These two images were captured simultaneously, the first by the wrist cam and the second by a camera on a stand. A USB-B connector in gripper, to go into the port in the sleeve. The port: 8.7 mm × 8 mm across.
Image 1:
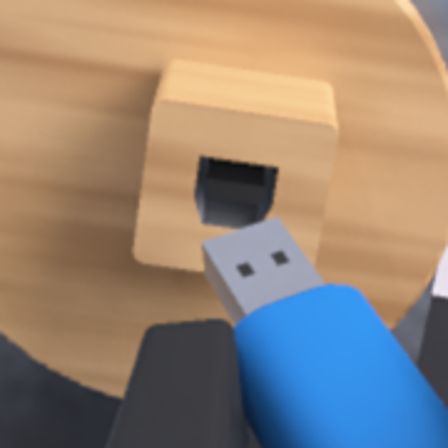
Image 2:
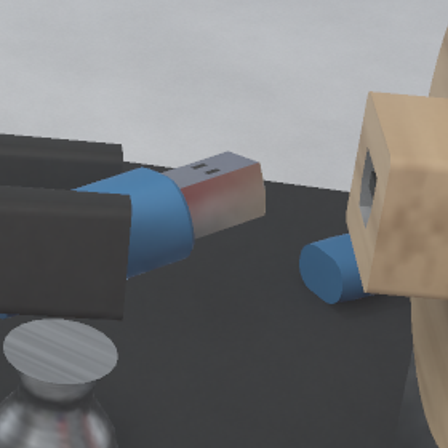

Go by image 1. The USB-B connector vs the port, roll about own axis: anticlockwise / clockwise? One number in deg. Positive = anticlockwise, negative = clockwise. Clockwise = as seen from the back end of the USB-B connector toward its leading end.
+15

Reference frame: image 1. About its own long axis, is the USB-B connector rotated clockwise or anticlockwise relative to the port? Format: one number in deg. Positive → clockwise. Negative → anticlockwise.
-15

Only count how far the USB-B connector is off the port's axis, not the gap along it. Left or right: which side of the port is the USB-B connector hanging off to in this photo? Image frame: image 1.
right

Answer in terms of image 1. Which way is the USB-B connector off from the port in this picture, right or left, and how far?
Right, 1.2 mm

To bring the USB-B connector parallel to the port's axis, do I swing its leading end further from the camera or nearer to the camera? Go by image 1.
Further

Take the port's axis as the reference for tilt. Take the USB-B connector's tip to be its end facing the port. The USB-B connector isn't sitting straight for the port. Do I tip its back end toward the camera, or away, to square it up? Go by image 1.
Toward

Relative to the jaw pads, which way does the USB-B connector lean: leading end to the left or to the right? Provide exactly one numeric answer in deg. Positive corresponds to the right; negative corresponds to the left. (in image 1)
-23

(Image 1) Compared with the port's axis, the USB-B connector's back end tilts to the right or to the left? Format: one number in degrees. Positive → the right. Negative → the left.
+26

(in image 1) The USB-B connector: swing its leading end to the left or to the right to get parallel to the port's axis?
Right
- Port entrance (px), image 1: (234, 194)
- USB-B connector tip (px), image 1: (241, 255)
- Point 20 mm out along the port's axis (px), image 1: (227, 277)
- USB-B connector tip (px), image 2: (250, 183)
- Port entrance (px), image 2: (367, 190)
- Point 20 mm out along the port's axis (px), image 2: (210, 175)
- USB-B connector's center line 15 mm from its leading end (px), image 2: (145, 218)
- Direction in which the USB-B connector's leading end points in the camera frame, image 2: [0.91, -0.27, 0.32]
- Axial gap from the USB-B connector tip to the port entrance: 15.0 mm
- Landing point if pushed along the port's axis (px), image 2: (368, 193)
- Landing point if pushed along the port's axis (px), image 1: (244, 195)
